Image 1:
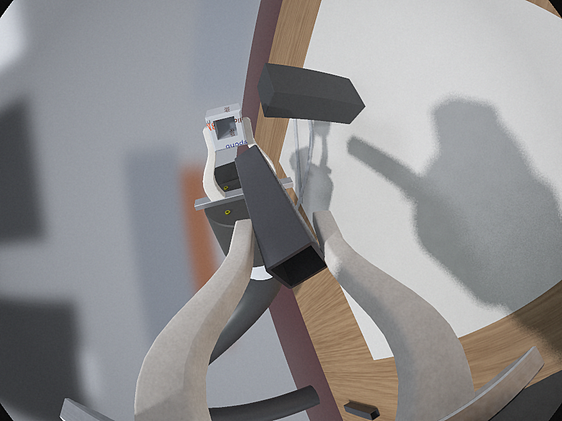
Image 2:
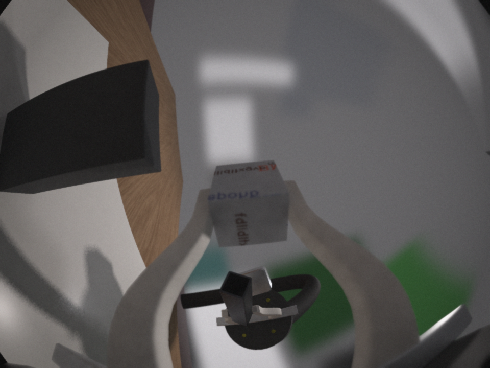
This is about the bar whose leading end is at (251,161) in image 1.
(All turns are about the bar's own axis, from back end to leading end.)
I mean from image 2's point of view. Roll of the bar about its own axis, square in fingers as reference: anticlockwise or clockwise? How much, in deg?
24° clockwise
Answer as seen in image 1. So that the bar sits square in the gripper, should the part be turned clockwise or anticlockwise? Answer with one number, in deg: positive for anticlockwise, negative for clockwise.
-24
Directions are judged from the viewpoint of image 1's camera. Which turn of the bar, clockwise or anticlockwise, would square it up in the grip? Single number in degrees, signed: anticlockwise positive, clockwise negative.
-24
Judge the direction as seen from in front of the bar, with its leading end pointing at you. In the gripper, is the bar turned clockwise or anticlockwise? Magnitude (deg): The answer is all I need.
24° clockwise
